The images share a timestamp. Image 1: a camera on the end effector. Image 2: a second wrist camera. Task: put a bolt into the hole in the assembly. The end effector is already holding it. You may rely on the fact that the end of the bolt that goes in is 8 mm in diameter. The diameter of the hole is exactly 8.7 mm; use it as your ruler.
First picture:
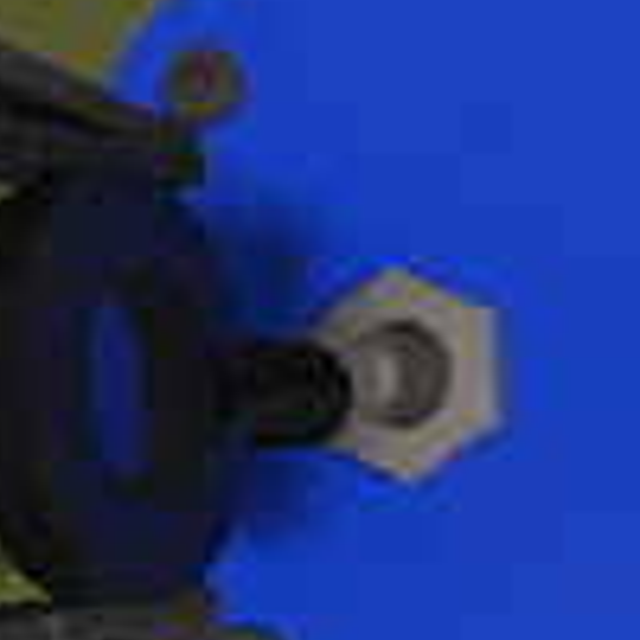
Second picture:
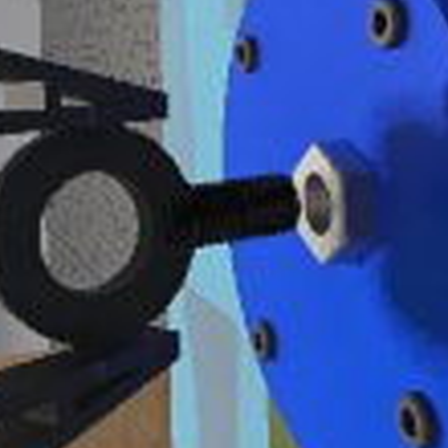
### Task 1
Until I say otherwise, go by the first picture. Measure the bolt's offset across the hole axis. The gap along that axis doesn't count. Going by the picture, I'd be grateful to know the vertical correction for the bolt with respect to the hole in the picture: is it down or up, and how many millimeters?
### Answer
Up, 1.5 mm
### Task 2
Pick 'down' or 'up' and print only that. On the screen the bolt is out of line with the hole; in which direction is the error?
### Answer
down
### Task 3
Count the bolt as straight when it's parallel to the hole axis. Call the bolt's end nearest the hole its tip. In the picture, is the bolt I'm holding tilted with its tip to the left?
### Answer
No
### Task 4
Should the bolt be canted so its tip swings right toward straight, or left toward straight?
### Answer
Left
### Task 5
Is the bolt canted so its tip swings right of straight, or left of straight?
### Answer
Right
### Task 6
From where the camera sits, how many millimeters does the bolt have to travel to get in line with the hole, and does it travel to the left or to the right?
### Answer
5.2 mm, to the right
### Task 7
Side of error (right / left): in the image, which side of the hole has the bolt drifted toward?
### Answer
Left
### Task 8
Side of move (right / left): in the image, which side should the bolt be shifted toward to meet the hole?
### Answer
Right
